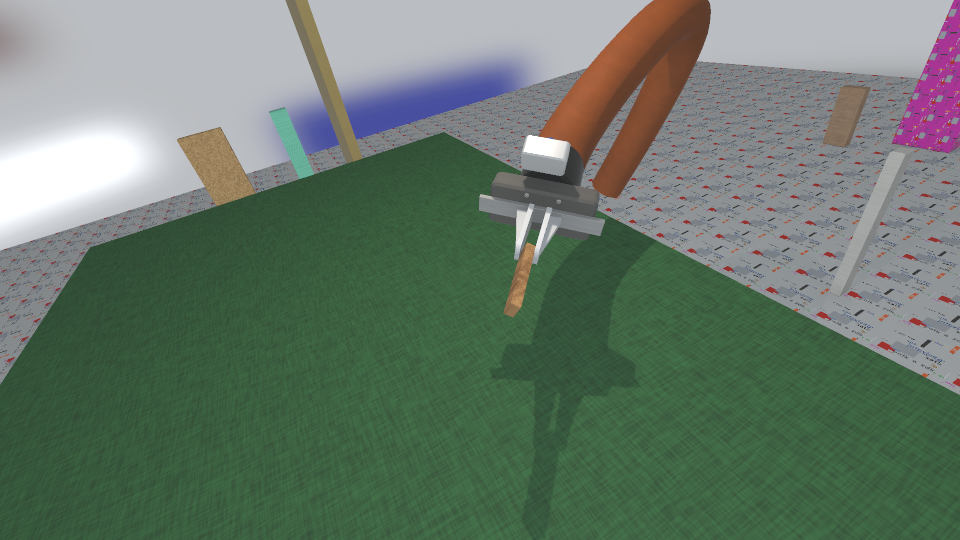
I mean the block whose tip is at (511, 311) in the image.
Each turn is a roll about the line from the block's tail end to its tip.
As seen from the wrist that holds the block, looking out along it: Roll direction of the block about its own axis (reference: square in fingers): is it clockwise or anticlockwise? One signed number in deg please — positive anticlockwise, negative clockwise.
+18
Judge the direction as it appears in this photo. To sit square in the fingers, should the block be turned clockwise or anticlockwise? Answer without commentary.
Anticlockwise
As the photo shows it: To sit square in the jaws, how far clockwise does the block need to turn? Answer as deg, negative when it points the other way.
-18
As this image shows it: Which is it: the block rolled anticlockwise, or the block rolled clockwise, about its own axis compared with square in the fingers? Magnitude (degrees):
18 degrees clockwise
